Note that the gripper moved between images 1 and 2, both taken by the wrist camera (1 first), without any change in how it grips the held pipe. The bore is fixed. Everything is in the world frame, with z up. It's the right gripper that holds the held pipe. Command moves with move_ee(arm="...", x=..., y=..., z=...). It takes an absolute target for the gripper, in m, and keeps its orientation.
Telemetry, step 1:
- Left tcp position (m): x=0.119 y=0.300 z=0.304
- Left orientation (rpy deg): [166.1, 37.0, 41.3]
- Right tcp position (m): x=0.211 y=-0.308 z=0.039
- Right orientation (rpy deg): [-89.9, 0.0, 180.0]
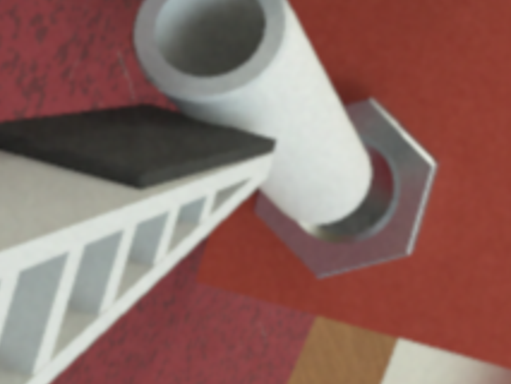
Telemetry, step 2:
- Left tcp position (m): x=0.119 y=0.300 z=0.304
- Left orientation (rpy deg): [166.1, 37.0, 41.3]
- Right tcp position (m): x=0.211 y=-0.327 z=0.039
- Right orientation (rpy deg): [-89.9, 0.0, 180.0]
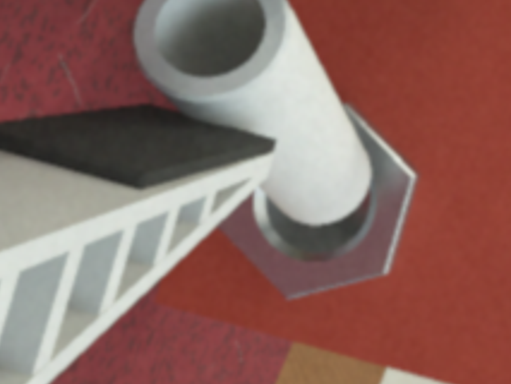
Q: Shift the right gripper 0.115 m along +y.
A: move_ee(arm="right", x=0.211, y=-0.212, z=0.039)
